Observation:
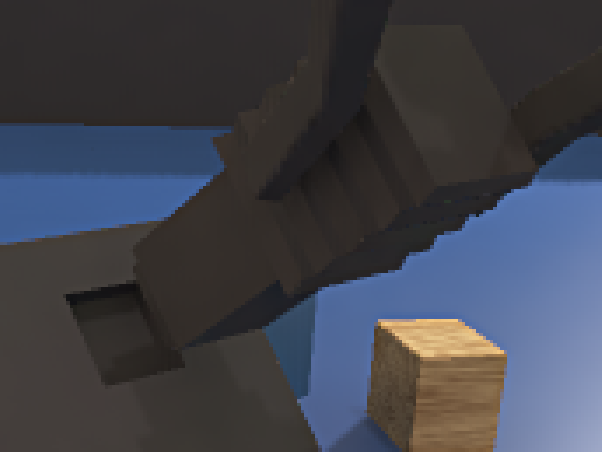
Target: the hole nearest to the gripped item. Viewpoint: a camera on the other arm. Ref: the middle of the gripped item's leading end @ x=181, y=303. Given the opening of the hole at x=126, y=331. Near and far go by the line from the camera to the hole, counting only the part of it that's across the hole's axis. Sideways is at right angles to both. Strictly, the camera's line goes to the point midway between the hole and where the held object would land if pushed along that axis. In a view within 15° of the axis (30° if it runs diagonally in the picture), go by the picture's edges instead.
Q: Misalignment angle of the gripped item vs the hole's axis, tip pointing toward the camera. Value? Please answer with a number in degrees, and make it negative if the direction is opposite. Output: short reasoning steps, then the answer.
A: Tip at x=181, y=303
50 mm back along its center line: x=321, y=197
If it were straight, that would be at x=302, y=190
The difference has a component of 9.5 px away from the camera
At about 3.14 px/mm, that's 9.5 / 3.14 = 3.0 mm
Its back end leans asin(3.0 / 50) = 3° that way, so its tip points toward the camera
Final answer: 3
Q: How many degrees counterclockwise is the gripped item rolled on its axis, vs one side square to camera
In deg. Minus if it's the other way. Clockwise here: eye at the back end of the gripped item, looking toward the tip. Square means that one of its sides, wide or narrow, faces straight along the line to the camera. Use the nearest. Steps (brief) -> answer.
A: Across its tip, its midline runs from x=164, y=265 to x=199, y=341
Square to the camera, that would run from x=155, y=268 to x=207, y=337
So it's rolled about 17° clockwise
Final answer: -17
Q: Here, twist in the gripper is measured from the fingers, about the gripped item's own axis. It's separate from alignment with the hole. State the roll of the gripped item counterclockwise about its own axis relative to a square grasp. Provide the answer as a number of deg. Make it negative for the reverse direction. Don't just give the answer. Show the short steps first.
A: Across its tip, its midline runs from x=164, y=265 to x=199, y=341
Square in the fingers, that would run from x=173, y=265 to x=189, y=342
So it's rolled about 17° counterclockwise
Final answer: 17
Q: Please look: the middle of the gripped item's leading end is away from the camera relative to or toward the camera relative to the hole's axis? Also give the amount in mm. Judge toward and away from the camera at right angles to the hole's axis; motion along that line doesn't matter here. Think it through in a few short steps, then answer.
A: Tip at x=181, y=303, hole at x=126, y=331
Gap along the axis ≈ 10.8 mm
Pushed straight in, it lands at x=159, y=323
Its miss has a component of 29.2 px away from the camera
Scale that way ≈ 3.18 px/mm
Offset = 29.2 / 3.18 = 9.2 mm
Final answer: away, 9.2 mm
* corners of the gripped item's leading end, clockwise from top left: x=132, y=271, x=193, y=259, x=228, y=333, x=168, y=349
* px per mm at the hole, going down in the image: 4.2
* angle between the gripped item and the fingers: 10 deg
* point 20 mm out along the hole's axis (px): x=167, y=292
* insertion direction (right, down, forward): [-0.50, 0.43, 0.75]
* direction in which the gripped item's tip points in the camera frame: [-0.58, 0.40, 0.71]
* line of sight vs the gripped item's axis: 46 deg
